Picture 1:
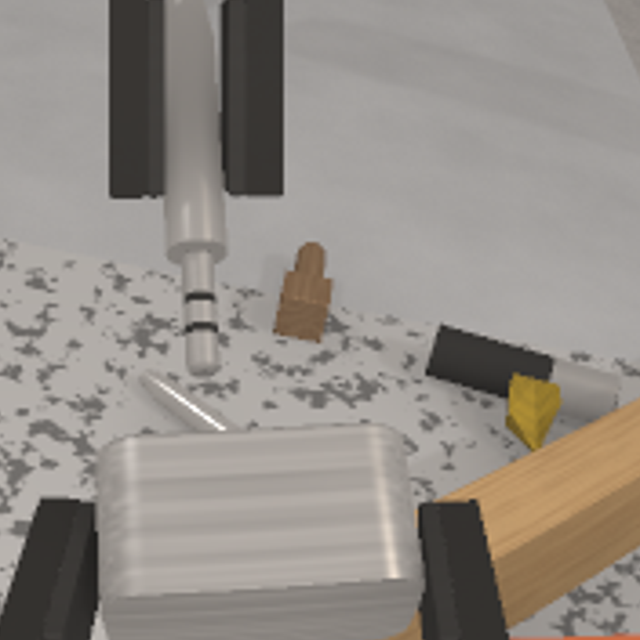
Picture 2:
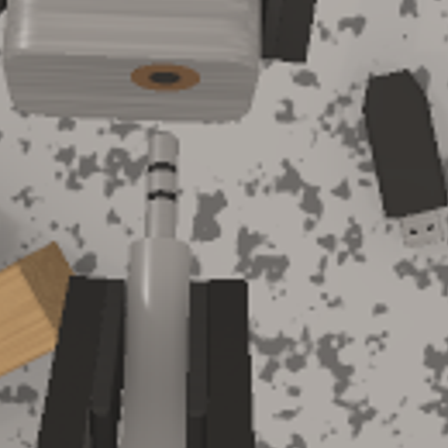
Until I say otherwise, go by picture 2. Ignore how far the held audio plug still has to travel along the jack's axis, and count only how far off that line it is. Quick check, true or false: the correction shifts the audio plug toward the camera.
False

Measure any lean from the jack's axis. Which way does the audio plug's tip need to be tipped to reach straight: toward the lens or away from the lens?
Toward the lens, by 8°.
